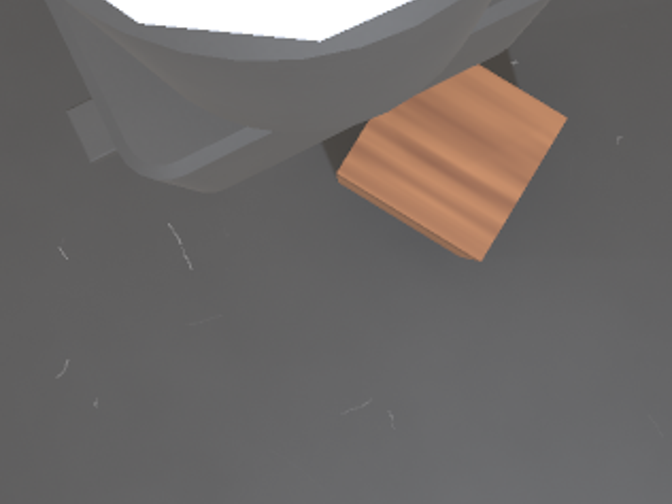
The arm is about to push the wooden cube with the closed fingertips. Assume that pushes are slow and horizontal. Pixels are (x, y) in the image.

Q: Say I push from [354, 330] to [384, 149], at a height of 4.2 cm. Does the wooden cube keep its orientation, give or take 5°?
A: No
